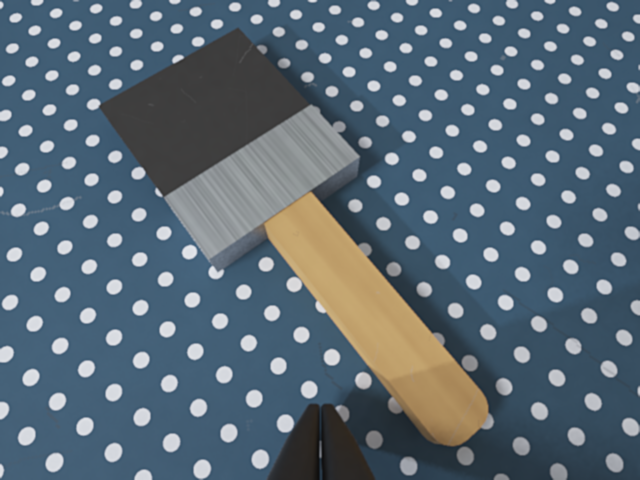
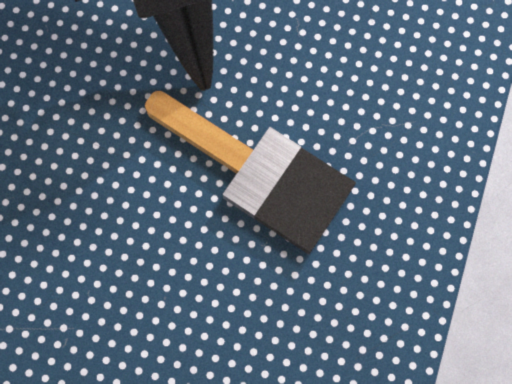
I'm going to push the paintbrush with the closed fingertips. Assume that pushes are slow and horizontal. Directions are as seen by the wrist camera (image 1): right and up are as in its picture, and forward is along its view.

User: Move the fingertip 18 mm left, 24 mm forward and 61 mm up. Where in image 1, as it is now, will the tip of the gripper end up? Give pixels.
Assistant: [265, 205]

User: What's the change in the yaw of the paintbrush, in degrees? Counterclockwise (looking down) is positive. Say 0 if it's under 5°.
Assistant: 0
